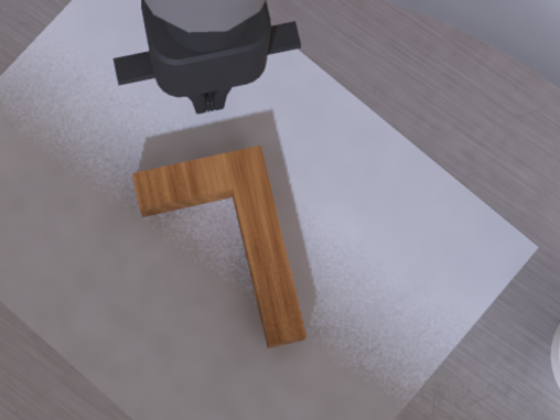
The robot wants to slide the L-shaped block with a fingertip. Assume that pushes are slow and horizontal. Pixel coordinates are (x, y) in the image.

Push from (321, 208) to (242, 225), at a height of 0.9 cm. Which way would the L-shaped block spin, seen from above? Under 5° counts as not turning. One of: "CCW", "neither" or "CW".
neither
